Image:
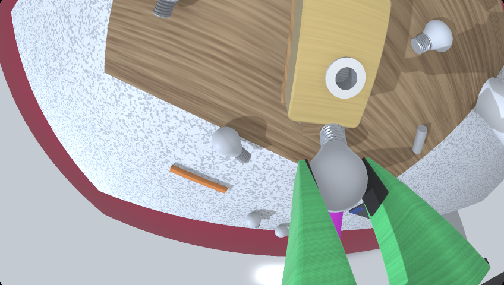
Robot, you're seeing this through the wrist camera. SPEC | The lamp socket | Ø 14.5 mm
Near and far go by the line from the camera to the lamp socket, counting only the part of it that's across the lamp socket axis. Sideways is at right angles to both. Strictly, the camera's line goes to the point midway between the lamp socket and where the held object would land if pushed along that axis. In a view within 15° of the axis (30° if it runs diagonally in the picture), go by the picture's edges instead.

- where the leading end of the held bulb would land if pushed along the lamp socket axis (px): [323, 112]

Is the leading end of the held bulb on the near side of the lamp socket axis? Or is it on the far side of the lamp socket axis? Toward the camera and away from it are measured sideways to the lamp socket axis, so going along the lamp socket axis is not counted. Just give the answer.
far side

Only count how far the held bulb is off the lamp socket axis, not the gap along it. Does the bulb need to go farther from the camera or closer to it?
Closer to the camera, by 9.0 mm.
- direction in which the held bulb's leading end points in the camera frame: [0.26, -0.68, 0.69]
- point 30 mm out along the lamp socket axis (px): [369, 101]
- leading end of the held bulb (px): [332, 132]
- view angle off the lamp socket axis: 29°

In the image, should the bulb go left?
No

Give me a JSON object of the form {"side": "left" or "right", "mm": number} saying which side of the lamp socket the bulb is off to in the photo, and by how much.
{"side": "left", "mm": 24.6}
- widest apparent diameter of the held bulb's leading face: 24 px
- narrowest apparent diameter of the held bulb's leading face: 19 px
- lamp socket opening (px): [346, 78]

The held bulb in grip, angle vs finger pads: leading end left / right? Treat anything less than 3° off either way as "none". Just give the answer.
right
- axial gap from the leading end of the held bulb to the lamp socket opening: 22.6 mm
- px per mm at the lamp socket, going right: 1.6

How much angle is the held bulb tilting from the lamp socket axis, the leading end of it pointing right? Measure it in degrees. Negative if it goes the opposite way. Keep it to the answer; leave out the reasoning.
11

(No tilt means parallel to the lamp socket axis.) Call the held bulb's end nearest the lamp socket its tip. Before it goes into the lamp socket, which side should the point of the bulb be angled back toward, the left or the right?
It should be angled back toward the left.
